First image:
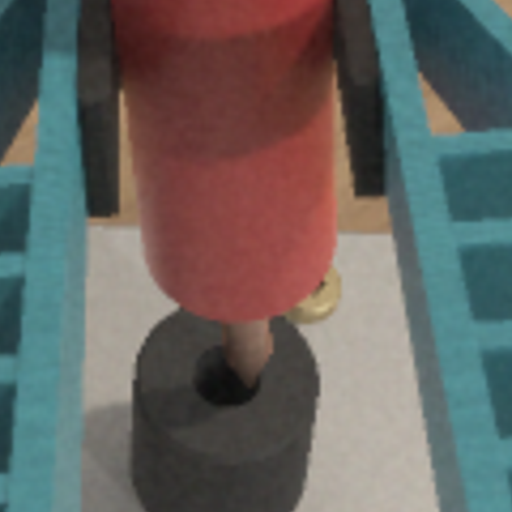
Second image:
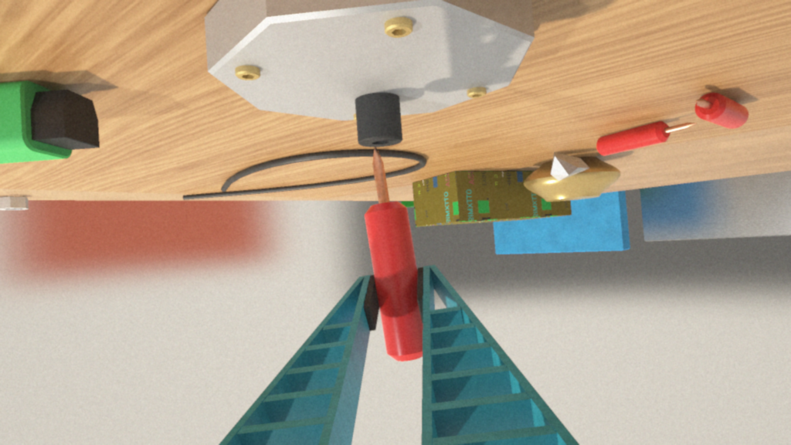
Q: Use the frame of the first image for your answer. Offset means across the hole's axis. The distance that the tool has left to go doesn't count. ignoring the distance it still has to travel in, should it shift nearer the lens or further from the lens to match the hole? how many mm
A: further from the lens, 1.2 mm
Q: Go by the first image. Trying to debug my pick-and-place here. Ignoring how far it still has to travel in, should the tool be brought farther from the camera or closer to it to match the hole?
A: Farther
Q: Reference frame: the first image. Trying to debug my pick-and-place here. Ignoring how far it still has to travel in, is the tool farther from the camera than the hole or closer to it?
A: Closer
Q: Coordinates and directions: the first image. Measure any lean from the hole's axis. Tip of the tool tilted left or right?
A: Right
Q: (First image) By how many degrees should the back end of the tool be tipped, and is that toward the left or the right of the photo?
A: 5°, toward the right.
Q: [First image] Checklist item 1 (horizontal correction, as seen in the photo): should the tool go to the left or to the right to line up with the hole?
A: Left
